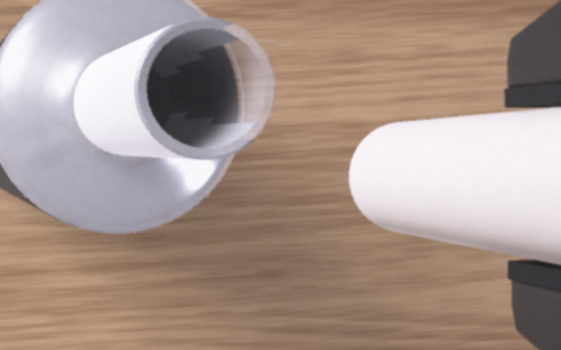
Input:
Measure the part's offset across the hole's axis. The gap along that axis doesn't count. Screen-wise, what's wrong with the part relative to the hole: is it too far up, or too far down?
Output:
It's too far down on the screen.
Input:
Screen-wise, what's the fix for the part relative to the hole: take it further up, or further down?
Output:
Take it further up on the screen.
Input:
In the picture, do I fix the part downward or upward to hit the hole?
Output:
Fix it upward in the picture.
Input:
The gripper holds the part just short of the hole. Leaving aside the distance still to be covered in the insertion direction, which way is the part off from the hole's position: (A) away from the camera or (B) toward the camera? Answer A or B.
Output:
A
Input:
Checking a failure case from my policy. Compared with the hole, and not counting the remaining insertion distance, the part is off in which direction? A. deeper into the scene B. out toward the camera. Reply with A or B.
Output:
A
